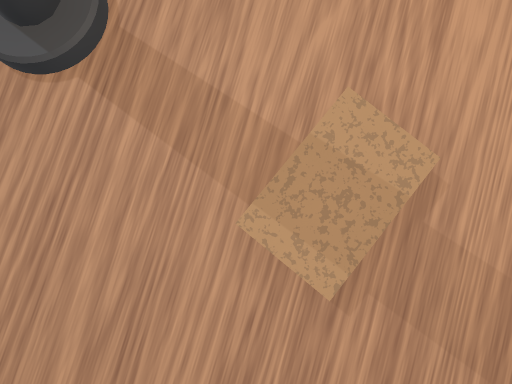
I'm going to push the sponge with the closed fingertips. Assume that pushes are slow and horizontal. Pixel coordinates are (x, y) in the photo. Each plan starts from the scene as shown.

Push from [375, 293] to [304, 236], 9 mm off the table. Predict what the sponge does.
It slides, and turns clockwise by about 30° (seen from above).

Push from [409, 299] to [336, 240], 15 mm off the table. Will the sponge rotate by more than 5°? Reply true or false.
true

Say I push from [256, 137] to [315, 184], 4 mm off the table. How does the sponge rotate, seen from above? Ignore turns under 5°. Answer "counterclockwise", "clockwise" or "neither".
neither

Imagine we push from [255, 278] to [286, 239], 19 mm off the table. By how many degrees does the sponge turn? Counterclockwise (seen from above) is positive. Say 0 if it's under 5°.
0

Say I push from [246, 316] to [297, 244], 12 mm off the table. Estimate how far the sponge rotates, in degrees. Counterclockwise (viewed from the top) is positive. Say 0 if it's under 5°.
0

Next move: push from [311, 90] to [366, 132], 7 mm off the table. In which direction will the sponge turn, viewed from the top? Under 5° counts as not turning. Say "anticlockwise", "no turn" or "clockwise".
clockwise
